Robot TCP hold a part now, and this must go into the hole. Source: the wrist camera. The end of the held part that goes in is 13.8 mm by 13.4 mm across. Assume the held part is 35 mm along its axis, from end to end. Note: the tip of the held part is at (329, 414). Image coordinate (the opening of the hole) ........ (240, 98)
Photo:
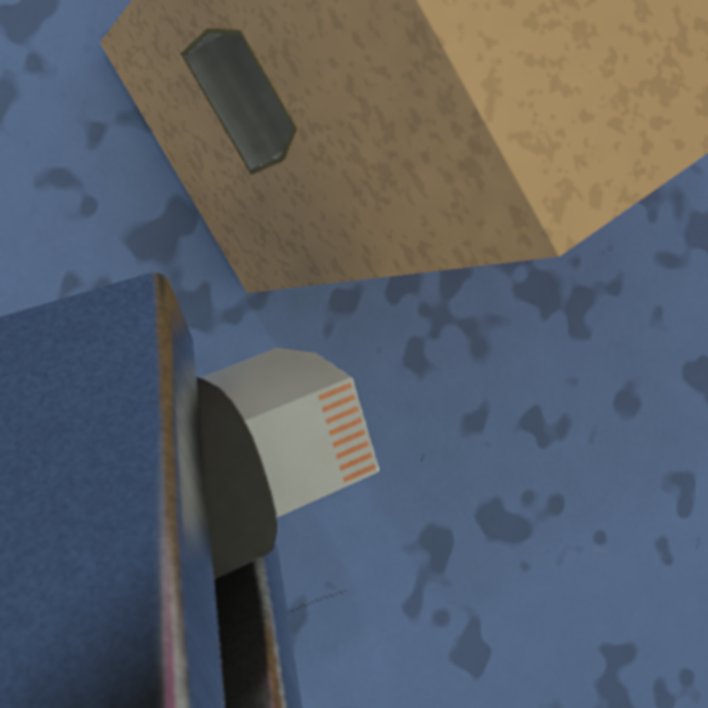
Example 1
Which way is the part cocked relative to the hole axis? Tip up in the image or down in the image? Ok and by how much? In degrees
down, 12°
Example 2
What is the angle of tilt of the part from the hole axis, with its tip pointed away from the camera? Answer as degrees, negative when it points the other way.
+6
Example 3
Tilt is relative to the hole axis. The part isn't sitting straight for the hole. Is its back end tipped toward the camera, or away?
Toward
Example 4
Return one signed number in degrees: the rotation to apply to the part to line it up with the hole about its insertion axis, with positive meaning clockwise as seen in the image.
-5
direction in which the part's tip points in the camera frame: [0.90, -0.32, 0.30]
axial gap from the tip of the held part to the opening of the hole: 9.5 mm
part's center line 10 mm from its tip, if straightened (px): (249, 470)
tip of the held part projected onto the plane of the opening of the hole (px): (402, 363)
